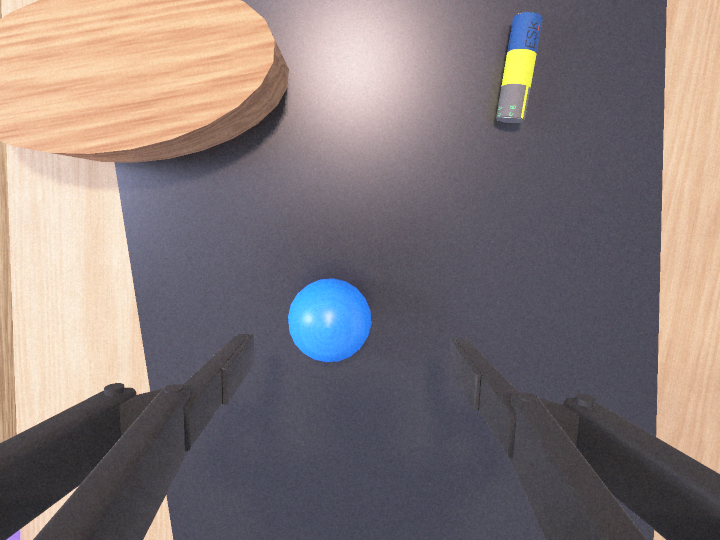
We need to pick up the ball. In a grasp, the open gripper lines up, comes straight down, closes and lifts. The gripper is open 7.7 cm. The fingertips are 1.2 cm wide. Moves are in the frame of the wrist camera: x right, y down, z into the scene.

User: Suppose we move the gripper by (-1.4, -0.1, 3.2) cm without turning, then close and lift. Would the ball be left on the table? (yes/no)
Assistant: yes
